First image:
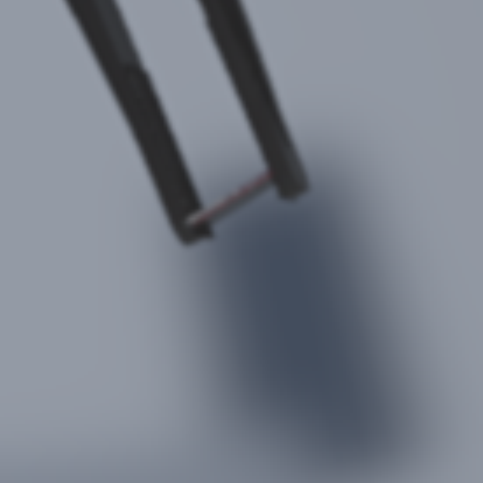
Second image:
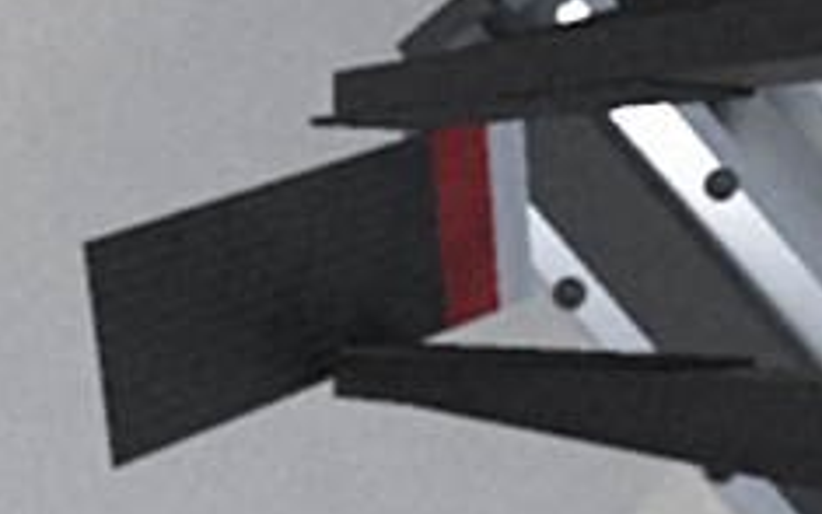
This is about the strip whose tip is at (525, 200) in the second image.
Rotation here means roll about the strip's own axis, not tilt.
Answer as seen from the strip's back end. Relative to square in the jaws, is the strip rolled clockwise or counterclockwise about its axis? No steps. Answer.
clockwise
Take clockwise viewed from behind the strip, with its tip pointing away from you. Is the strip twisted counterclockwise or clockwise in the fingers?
clockwise
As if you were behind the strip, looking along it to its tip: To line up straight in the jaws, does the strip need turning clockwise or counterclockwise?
counterclockwise
